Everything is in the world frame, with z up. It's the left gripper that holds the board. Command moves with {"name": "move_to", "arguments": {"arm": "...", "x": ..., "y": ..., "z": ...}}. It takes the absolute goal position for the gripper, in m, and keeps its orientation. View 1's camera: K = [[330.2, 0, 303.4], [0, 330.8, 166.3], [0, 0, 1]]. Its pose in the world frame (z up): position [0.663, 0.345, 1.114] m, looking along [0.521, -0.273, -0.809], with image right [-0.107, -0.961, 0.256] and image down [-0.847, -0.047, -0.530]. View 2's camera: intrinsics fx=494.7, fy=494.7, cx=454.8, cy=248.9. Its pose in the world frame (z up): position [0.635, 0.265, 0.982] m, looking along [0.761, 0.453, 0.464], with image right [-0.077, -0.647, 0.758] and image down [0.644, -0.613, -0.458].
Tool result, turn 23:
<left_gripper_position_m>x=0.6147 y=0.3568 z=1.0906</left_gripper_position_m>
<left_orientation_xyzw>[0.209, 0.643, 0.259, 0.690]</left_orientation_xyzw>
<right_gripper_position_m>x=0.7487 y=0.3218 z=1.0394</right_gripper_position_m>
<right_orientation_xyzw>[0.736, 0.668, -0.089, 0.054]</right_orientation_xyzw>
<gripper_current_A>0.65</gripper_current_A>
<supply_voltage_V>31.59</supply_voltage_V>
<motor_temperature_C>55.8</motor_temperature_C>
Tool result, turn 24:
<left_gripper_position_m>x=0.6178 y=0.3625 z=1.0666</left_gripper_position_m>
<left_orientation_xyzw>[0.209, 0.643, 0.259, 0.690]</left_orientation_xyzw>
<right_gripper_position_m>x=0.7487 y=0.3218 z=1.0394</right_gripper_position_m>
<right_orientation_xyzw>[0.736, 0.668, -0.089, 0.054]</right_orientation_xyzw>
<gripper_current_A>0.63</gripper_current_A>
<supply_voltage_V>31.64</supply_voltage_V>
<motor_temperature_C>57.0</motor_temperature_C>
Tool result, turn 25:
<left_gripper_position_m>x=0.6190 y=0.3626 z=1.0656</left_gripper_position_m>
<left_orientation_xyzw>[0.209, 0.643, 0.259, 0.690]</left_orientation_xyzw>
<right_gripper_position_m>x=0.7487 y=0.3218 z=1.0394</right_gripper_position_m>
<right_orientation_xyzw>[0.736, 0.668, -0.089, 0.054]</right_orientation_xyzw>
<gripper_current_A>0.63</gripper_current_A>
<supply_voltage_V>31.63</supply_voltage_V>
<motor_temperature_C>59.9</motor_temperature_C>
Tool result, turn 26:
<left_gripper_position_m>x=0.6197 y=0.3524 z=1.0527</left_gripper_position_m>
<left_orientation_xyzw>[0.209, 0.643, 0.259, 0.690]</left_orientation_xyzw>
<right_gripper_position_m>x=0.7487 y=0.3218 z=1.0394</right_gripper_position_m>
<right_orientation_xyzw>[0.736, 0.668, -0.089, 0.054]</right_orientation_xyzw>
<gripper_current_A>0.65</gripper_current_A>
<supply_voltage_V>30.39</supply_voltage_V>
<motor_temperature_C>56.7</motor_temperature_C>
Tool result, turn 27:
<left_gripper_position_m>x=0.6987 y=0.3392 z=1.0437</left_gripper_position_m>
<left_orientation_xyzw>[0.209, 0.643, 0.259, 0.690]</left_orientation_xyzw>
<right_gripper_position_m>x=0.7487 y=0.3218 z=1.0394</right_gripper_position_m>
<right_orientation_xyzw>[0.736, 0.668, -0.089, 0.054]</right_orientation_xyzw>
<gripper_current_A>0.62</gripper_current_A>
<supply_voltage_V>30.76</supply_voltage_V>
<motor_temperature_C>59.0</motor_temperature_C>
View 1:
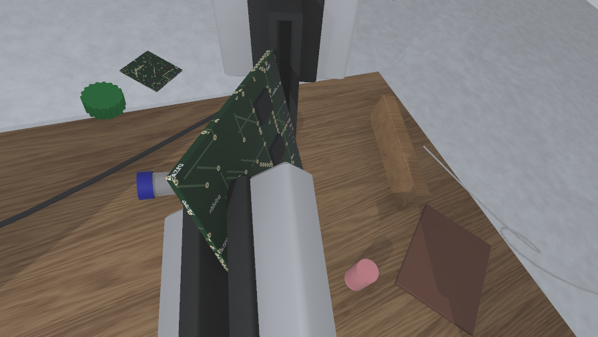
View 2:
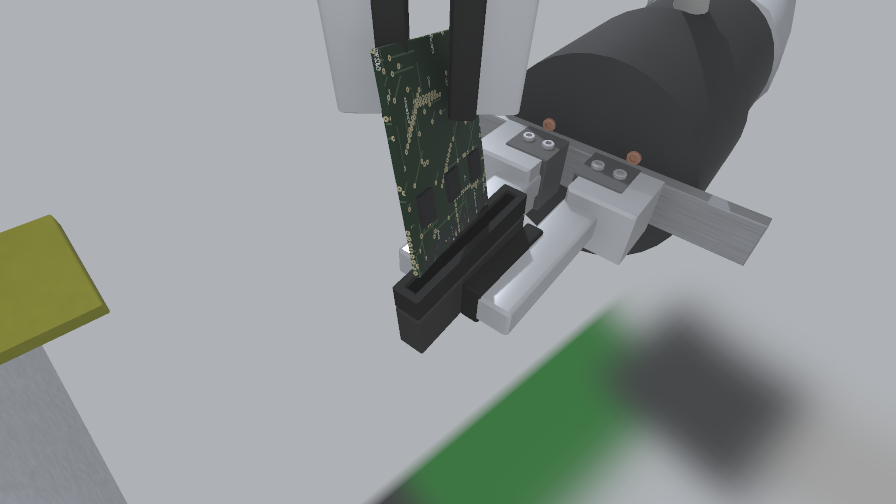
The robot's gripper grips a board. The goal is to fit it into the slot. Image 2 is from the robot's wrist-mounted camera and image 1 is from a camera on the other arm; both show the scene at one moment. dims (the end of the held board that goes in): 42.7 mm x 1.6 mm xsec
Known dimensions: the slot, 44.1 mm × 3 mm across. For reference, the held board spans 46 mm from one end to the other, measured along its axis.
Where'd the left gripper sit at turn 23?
x=0.6147 y=0.3568 z=1.0906
